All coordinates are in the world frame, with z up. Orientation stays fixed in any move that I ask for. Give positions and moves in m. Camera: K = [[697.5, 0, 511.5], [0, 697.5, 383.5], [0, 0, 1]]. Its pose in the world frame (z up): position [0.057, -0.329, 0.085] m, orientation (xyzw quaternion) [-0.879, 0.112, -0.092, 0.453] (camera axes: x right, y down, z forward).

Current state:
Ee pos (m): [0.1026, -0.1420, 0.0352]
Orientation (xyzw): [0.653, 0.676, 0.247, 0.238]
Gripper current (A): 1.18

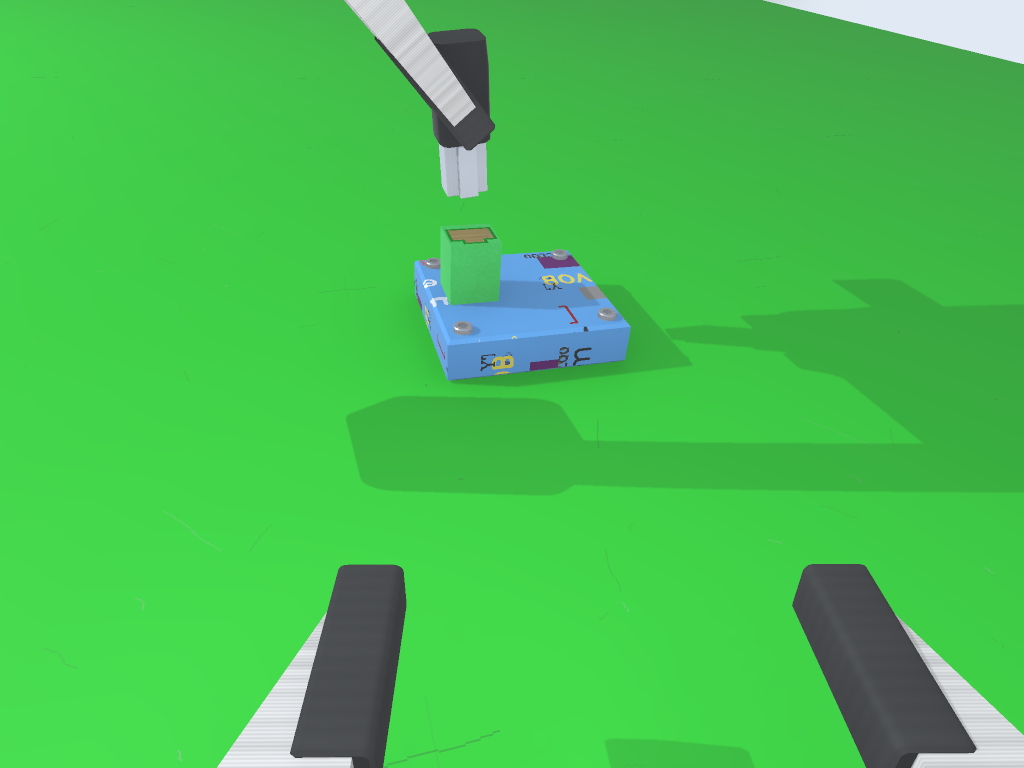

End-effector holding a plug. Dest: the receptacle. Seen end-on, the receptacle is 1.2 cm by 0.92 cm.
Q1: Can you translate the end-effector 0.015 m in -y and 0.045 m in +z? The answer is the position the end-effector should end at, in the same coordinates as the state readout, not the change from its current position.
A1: [0.1026, -0.1570, 0.0802]
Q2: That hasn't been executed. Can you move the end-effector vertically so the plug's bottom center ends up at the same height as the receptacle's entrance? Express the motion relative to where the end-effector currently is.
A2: [0.0000, 0.0000, -0.0120]
